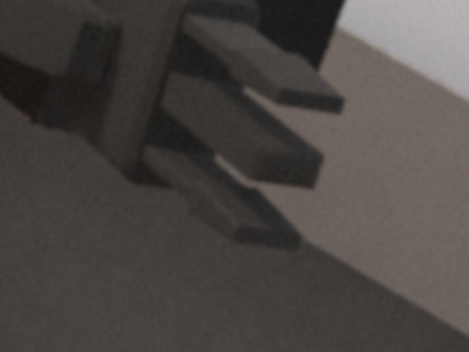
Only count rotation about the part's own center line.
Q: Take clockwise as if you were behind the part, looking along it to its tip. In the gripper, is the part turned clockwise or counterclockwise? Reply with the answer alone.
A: clockwise
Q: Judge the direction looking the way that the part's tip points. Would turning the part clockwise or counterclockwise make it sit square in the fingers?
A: counterclockwise
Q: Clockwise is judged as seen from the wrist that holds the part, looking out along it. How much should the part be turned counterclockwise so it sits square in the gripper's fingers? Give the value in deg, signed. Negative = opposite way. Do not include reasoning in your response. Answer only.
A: 5
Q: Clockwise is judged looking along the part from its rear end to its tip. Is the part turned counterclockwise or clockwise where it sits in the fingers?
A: clockwise
